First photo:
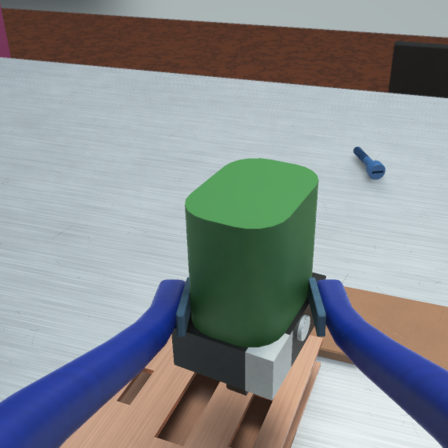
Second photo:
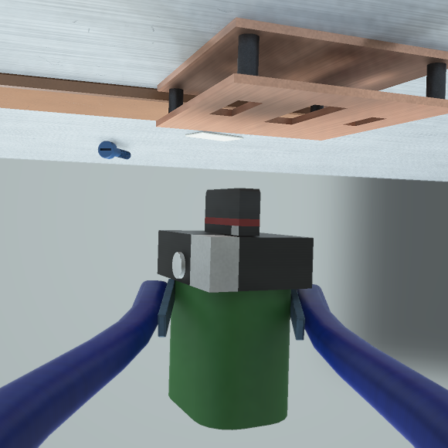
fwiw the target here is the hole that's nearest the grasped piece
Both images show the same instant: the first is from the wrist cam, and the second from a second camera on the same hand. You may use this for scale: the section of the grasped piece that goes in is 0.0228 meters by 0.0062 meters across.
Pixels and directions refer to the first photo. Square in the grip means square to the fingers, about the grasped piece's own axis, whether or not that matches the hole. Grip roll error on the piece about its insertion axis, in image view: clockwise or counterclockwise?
clockwise
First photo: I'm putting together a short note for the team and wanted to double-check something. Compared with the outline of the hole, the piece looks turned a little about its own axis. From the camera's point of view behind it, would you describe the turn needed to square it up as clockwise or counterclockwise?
Counterclockwise
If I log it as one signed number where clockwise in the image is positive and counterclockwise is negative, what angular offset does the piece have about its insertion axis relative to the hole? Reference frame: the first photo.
5°
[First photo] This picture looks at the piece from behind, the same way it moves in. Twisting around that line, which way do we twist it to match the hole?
Counterclockwise.
